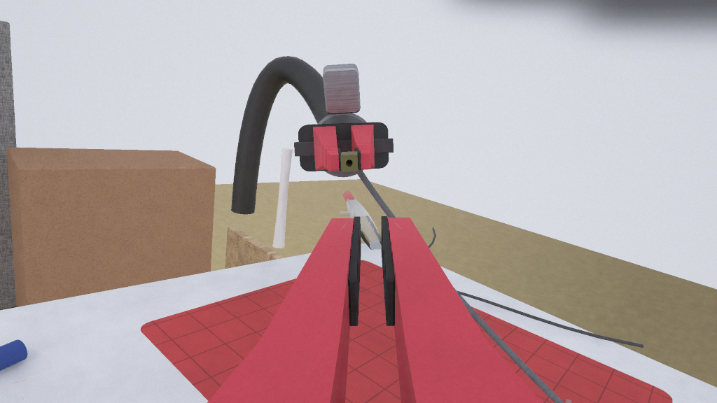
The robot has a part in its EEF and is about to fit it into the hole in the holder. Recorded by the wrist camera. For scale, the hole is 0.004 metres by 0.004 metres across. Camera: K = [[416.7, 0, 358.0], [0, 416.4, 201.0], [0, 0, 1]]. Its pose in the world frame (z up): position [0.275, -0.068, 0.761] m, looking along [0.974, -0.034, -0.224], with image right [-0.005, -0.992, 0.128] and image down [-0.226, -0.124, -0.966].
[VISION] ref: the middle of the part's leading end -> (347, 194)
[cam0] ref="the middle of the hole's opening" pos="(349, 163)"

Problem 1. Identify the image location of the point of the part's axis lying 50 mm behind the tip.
(363, 223)
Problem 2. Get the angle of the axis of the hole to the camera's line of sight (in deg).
6.5 degrees
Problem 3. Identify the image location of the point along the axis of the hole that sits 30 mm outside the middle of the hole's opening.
(348, 169)
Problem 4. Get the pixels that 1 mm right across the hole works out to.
1.7
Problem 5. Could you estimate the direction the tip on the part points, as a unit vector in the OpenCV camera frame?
[-0.13, -0.21, 0.97]
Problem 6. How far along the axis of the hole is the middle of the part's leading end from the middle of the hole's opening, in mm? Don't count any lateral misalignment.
Hard to tell when looking along the axis: about 50 to 76 mm. A side view would settle it.
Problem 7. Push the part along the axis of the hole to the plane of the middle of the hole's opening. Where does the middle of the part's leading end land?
(349, 173)
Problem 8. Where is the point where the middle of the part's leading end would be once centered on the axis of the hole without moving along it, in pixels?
(347, 181)
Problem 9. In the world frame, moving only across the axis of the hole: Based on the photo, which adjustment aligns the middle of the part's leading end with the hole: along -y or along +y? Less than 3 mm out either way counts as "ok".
ok
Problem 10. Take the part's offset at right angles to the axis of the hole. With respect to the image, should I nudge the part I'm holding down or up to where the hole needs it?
up
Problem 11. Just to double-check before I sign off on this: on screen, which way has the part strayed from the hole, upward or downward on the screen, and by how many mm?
Downward, 6 mm
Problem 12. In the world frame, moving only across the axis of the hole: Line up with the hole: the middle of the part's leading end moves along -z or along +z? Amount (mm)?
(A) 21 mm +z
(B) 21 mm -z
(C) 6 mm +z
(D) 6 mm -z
C
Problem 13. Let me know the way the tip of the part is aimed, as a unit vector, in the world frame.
[0.99, 0.13, -0.04]
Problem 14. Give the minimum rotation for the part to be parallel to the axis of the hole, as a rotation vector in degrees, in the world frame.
[0, -1, -7]
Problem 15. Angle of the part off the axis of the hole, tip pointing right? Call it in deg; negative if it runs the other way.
-7.2
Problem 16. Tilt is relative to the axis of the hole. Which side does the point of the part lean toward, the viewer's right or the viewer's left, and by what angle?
The viewer's left, 7.2°
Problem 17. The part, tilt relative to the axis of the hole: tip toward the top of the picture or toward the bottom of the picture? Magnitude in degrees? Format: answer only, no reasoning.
Up, 0.3 degrees
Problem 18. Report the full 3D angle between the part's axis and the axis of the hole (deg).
7.2 degrees
